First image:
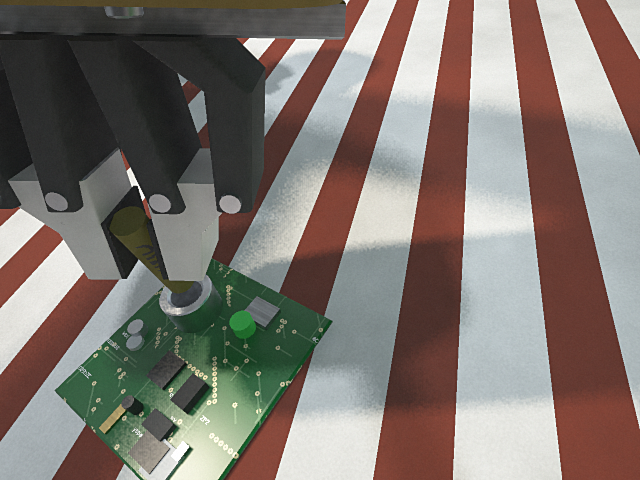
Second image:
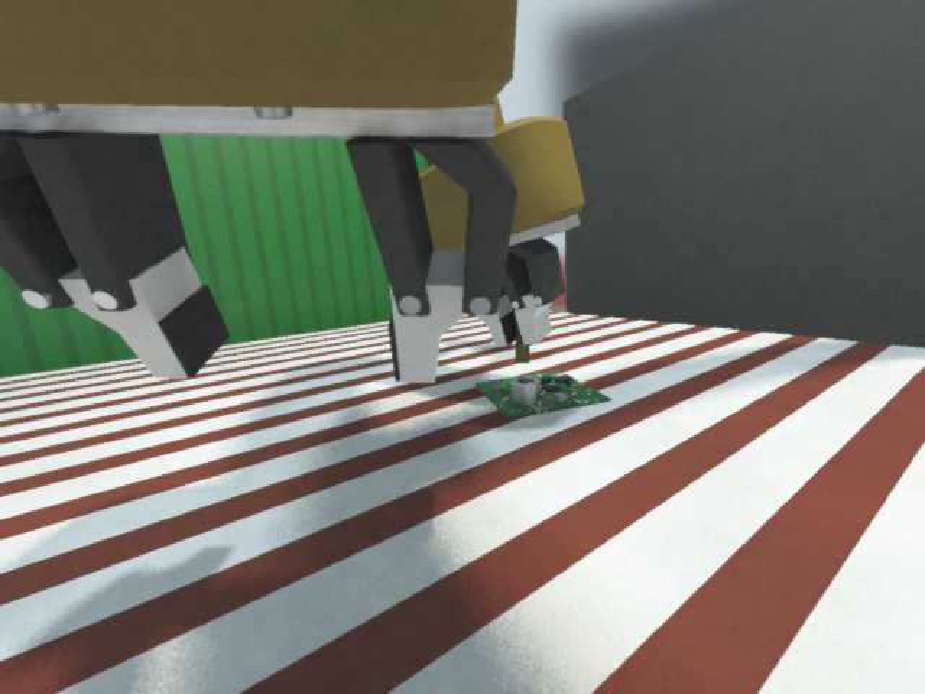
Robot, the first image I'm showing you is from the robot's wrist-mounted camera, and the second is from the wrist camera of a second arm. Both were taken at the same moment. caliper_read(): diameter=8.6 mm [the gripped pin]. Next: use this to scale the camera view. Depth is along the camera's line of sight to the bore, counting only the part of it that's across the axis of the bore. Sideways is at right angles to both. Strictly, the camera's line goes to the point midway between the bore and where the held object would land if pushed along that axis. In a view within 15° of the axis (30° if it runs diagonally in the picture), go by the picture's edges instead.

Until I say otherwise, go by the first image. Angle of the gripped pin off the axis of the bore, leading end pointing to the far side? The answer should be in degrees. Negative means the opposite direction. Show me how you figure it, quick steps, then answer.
Leading end at (180, 280)
30 mm back along its center line: (133, 228)
If it were straight, that would be at (133, 211)
The difference has a component of 13.0 px to the near side
At about 2.36 px/mm, that's 13.0 / 2.36 = 5.5 mm
Its upper end leans asin(5.5 / 30) = 11° that way, so its leading end points to the far side
Answer: 11
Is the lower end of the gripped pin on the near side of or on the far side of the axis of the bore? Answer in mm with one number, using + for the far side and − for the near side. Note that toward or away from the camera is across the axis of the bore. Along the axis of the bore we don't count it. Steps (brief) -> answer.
The first image: leading end at (180, 280), bore at (185, 291)
The second image: leading end at (522, 363), bore at (525, 379)
Let g be the gap along the axis, d the offset away from the first image's camera, and s the offset to the right in the first image
s ≈ 0.9 mm
In the first image it looks 3.7 mm out along the axis: 0.69 g + 0.72 d = 3.7
In the second image it looks 10.3 mm out along the axis: 0.95 g - 0.31 d - 0.03 s = 10.3
Solving: g = 9.6 mm, d = -4.0 mm
Answer: -4.0
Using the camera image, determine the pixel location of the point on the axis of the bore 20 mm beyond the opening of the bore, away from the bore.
(158, 254)
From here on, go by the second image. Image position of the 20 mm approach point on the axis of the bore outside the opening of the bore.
(523, 348)
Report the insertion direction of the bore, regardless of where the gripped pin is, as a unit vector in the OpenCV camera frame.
[0.07, 0.98, 0.20]
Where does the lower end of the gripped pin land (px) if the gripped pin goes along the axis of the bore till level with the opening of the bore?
(522, 377)
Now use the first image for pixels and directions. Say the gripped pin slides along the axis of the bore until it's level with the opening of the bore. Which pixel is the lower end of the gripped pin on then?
(192, 297)
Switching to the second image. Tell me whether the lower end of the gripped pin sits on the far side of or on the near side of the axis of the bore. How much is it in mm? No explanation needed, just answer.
3.9 mm to the far side
